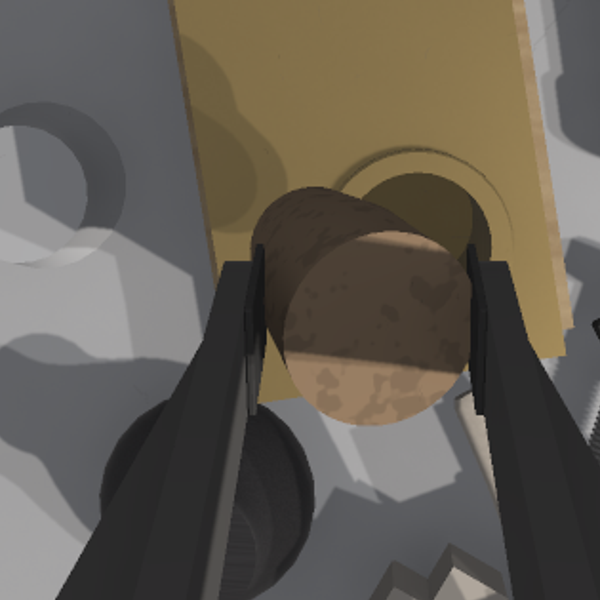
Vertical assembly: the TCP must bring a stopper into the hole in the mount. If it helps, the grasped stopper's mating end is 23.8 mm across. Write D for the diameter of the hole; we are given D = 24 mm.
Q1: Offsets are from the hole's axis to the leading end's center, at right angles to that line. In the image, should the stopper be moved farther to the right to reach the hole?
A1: Yes
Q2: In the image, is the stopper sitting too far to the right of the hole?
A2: No
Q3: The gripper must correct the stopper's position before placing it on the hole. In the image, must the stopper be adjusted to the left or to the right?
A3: To the right
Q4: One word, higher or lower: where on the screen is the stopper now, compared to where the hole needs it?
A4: higher
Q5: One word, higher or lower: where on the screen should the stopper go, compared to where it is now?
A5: lower
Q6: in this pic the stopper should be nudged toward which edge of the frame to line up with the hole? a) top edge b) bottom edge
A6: b
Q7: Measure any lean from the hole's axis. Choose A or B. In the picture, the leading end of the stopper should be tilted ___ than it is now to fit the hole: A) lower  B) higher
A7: A
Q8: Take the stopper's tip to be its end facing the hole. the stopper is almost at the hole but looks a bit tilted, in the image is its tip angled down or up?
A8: its tip is angled up.
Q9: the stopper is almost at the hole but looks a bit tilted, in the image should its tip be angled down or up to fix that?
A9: its tip should be angled down.
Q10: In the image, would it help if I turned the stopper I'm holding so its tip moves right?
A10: Yes
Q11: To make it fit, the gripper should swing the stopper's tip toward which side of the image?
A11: Right
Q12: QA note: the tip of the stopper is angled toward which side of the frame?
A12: Left
